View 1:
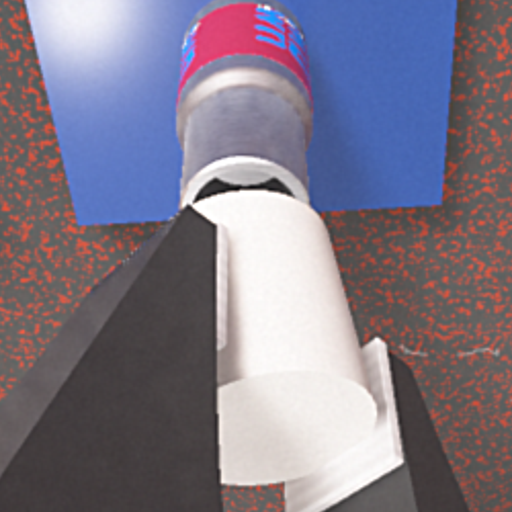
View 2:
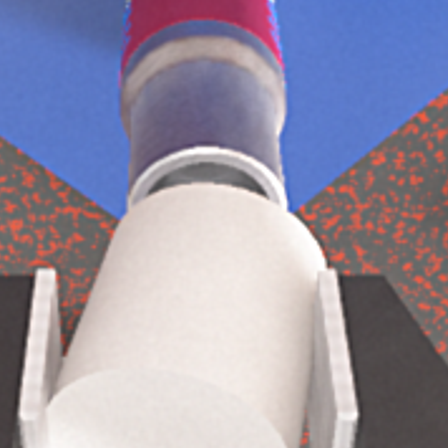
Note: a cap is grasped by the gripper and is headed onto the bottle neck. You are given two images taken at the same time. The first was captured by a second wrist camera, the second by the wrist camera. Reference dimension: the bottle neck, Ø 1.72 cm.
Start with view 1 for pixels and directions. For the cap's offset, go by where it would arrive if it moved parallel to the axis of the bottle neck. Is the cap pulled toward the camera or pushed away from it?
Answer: pulled
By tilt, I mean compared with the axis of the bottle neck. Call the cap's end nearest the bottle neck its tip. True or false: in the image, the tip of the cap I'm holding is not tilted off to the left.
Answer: False
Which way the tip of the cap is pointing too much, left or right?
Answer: It points too much to the left.
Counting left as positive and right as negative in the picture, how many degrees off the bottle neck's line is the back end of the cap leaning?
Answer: -8.5°
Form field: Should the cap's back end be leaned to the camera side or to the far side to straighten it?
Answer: The back end should be leaned 8.4° to the camera side.
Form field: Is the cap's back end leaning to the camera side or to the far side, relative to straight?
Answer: The back end leans 8.4° to the far side.
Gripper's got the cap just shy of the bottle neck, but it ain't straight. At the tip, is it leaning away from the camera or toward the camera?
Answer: Toward
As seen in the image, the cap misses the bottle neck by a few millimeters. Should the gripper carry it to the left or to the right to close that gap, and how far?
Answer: To the right, 0.7 mm
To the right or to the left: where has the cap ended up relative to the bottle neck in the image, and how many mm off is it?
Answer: To the left, 0.7 mm
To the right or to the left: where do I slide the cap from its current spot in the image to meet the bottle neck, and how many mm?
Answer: To the right, 0.7 mm
